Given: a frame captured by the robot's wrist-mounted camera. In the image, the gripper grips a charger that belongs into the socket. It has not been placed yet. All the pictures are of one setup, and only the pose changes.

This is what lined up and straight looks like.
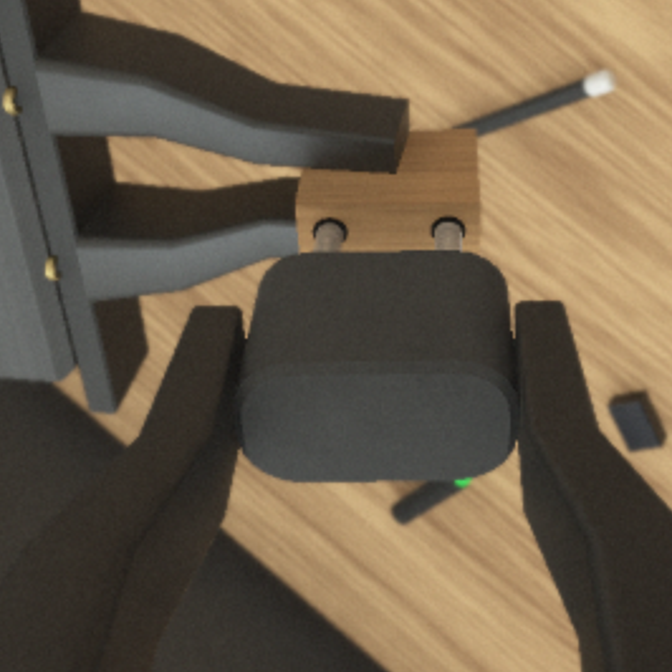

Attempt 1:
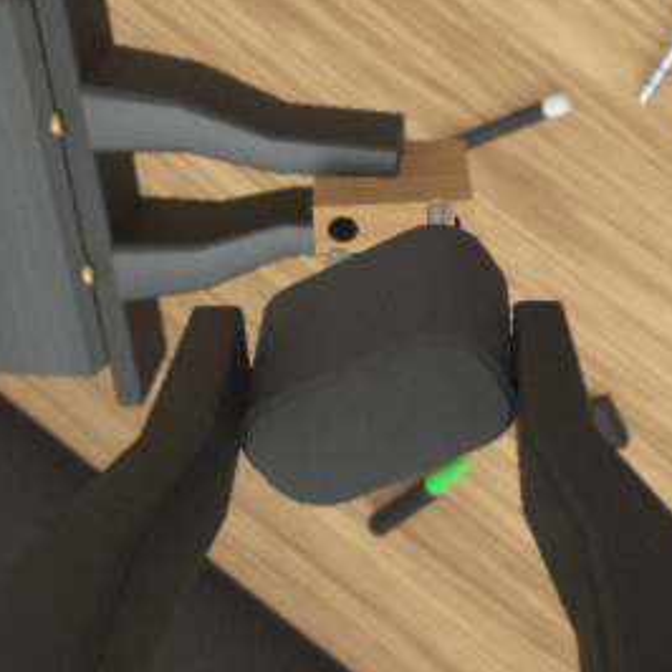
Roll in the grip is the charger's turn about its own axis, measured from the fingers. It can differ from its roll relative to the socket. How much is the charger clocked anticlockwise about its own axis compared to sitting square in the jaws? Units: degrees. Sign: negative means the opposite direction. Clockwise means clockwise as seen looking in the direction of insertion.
29
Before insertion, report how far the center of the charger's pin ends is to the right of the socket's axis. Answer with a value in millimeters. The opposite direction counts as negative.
-0.9
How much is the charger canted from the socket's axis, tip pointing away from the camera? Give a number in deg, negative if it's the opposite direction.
-2
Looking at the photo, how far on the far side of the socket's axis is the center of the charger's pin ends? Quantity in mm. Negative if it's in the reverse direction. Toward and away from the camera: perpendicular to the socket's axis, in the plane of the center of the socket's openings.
-14.3
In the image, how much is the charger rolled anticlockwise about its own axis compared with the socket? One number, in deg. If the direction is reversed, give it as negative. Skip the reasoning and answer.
29
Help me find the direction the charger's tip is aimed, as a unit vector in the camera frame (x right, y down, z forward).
[-0.01, -0.53, 0.85]
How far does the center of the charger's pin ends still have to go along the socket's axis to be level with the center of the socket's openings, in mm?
23.6 mm

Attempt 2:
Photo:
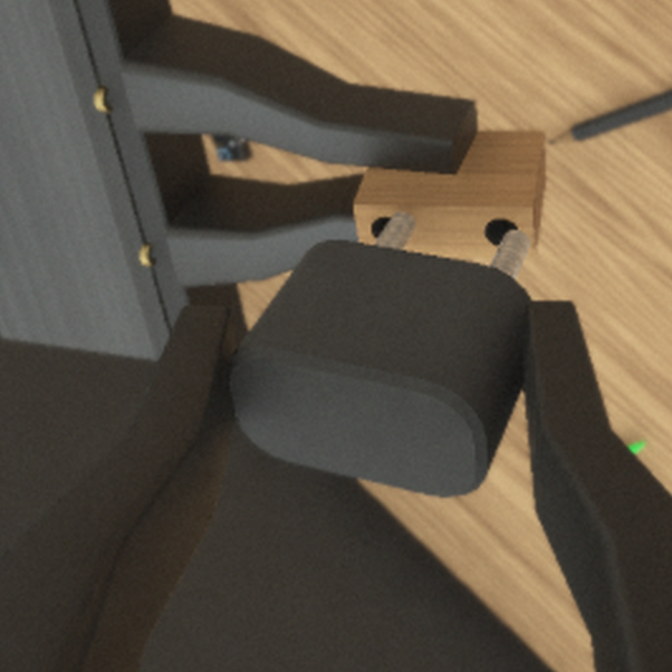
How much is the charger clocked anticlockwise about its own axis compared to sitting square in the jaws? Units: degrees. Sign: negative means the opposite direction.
3
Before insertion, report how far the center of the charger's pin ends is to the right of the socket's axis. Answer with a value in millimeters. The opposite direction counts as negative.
2.5
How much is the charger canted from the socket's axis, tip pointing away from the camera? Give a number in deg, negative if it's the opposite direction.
-4
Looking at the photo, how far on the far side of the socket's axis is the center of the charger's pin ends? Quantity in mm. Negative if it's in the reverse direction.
-4.3
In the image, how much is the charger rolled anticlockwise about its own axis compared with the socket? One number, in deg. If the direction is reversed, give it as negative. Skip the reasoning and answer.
-2
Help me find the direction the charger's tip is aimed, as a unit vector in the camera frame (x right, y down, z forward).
[0.33, -0.54, 0.77]
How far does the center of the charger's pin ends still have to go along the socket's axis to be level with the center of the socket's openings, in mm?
4.1 mm

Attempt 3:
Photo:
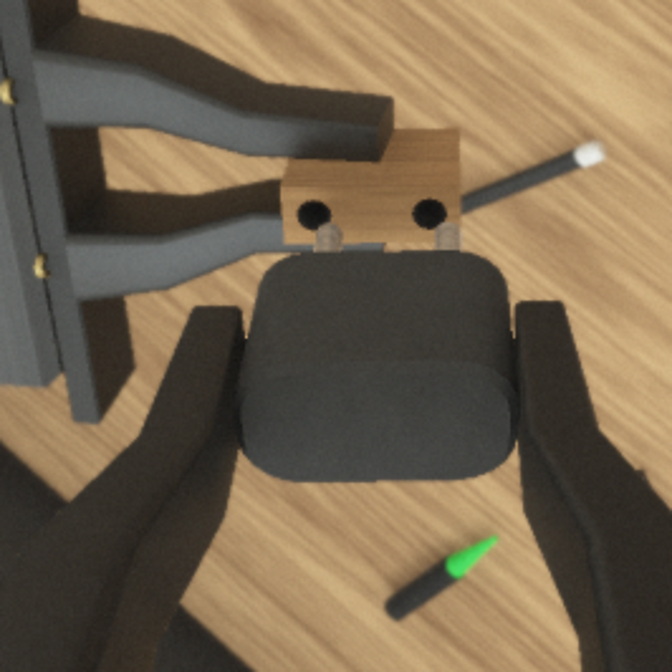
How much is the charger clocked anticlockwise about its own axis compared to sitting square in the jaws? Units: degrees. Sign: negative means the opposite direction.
0
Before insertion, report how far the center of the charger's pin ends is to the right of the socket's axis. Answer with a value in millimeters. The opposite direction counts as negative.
3.1
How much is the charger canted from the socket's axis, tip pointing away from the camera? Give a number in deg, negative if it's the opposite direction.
-7
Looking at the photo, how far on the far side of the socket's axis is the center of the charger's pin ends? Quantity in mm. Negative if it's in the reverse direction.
0.3
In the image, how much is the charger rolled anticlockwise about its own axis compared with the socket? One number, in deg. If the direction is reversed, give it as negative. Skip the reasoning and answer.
0
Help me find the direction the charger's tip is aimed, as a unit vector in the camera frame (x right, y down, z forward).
[-0.01, -0.53, 0.85]
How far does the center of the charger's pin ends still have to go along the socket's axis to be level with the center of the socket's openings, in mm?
4.8 mm

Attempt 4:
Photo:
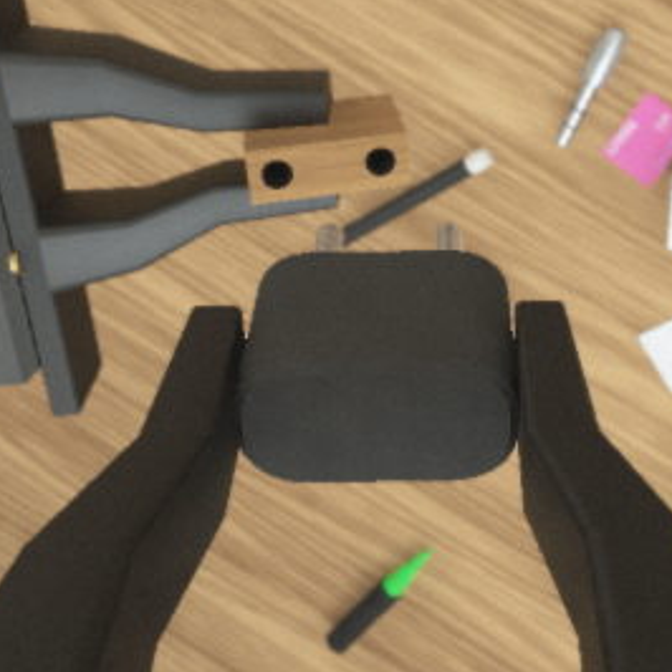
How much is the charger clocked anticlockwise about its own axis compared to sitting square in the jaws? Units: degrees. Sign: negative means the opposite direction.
0
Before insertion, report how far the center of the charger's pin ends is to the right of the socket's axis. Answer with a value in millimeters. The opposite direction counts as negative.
7.4
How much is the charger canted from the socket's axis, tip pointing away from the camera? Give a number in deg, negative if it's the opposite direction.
-9
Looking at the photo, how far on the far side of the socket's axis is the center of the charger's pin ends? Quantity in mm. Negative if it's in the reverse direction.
1.9
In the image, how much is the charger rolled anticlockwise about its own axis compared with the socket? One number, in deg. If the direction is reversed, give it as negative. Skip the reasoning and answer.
-2
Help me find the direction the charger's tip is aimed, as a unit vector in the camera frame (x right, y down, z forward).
[-0.01, -0.53, 0.85]
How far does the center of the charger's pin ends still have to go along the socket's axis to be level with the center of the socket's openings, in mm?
28.9 mm

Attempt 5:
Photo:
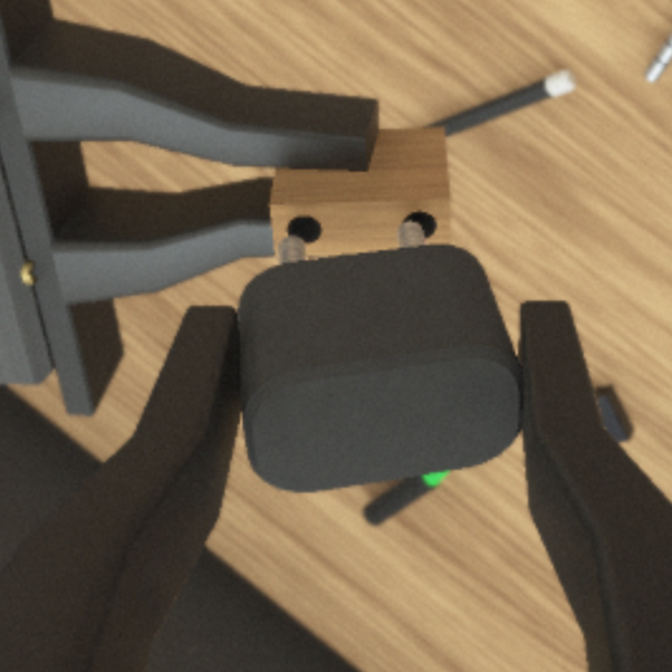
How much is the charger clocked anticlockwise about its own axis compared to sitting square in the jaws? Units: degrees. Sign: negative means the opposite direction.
1
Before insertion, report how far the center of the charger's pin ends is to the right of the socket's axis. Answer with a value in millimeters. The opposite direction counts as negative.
-1.8
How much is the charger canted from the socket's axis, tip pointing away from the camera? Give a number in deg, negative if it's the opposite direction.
2
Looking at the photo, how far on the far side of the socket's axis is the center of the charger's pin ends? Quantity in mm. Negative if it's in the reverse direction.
-1.2
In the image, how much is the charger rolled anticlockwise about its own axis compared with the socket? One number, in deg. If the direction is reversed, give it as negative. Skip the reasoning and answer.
1
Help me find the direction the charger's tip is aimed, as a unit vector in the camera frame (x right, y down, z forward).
[-0.19, -0.50, 0.85]
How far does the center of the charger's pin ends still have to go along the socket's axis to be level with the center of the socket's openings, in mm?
4.9 mm

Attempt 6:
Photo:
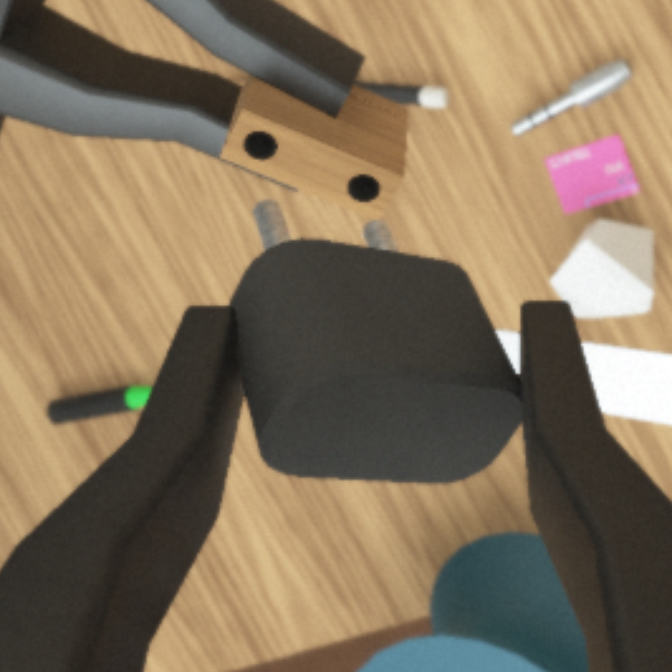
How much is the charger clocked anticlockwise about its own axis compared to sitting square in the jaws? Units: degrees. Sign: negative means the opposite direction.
-28
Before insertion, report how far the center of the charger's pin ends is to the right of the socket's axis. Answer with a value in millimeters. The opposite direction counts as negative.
2.9
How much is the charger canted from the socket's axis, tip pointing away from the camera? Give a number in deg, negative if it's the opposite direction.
-2
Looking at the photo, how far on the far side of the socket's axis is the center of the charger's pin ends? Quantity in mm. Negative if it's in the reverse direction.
-0.7
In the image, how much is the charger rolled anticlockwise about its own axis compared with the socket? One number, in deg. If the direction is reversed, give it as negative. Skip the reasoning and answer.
0
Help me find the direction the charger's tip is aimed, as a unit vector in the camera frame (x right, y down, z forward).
[-0.32, -0.60, 0.73]
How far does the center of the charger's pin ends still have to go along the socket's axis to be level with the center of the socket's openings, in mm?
15.2 mm

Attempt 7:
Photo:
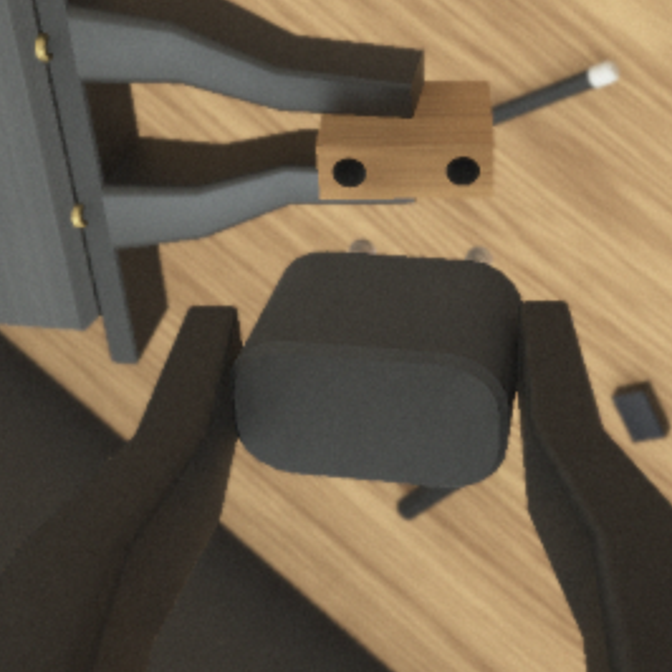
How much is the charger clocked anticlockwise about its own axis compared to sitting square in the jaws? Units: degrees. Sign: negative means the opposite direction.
0
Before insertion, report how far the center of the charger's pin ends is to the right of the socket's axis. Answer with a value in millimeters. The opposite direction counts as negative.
2.9
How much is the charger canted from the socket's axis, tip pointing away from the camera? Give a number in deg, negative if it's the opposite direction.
5
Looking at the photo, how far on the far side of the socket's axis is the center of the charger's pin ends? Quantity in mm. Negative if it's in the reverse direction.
8.1
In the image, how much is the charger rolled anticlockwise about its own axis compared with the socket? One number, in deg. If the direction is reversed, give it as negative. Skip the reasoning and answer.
0
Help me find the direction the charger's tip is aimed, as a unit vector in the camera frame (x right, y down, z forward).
[0.13, -0.42, 0.90]
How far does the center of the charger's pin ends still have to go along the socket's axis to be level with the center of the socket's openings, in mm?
11.8 mm
